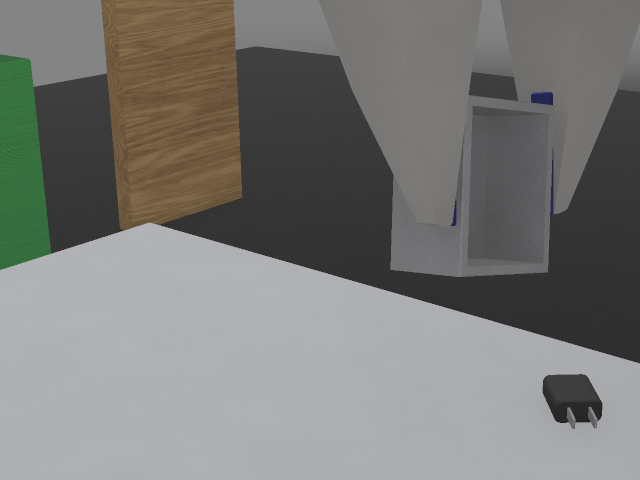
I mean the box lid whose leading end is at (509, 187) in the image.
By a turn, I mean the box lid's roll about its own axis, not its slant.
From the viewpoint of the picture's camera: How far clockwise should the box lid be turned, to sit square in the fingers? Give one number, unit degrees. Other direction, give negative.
-4.3
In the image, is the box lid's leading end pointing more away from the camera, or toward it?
toward
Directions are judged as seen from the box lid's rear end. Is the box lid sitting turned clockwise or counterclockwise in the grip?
counterclockwise
